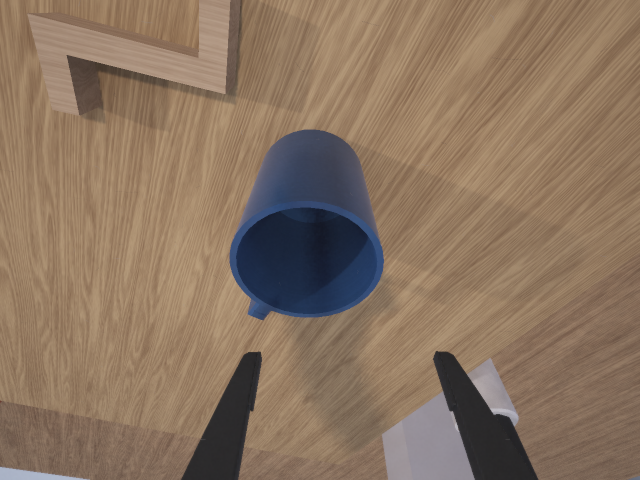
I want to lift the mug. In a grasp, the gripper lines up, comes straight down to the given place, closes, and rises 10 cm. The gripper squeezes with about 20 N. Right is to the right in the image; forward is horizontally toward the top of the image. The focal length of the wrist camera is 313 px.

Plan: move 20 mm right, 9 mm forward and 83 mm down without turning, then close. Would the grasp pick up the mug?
Yes.

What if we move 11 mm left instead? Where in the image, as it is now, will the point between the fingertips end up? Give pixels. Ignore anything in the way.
[319, 354]

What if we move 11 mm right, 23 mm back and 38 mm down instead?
[360, 316]

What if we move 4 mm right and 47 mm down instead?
[349, 274]

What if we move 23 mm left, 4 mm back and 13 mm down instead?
[292, 333]

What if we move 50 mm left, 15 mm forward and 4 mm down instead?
[218, 321]

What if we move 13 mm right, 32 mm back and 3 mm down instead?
[371, 388]

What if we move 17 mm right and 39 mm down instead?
[376, 284]

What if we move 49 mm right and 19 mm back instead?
[457, 380]
